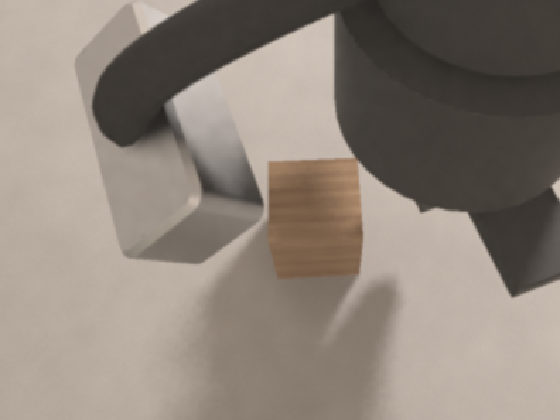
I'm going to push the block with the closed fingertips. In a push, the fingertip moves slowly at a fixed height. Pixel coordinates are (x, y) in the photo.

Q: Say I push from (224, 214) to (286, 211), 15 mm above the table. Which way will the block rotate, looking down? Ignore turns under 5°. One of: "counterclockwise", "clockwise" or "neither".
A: clockwise
